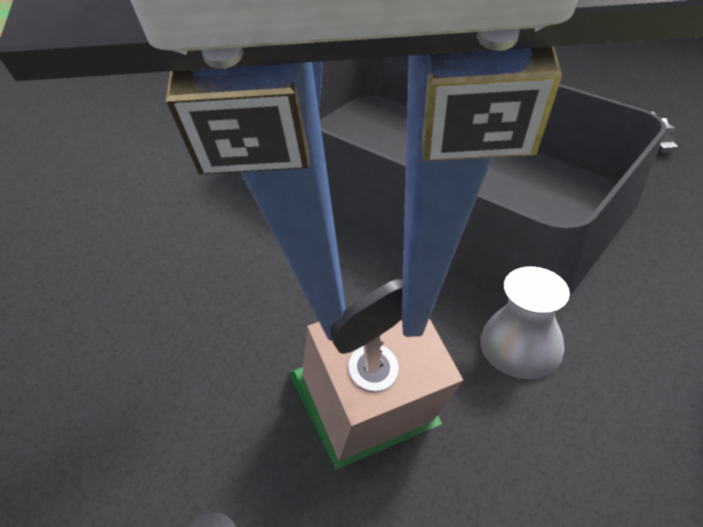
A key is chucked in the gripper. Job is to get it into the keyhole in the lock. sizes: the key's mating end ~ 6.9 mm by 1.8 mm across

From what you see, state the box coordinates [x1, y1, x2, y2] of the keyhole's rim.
[363, 360, 383, 373]
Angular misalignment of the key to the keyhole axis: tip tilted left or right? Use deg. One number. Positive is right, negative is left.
8
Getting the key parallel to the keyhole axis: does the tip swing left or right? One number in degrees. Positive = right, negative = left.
-8
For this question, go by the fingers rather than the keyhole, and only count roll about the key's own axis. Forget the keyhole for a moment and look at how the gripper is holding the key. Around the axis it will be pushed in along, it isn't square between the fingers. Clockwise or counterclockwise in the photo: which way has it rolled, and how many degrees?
counterclockwise, 31 degrees
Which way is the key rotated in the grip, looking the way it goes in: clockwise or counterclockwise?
counterclockwise
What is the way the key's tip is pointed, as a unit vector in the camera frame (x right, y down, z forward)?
[0.05, 0.48, 0.88]
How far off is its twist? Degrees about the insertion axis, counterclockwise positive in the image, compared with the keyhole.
+9
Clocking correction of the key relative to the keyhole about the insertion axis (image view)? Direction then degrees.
CW 9 deg
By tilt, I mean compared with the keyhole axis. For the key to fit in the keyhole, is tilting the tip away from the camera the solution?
No
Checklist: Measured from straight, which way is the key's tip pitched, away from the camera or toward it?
The tip is pitched 6° away from the camera.
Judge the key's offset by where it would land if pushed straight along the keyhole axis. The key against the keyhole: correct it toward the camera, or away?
away
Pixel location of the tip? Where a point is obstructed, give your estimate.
[375, 369]
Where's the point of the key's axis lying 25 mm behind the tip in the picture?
[373, 343]
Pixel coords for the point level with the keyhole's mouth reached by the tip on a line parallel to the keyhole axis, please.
[370, 382]
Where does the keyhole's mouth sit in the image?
[373, 366]
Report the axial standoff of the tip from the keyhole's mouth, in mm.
13.0 mm
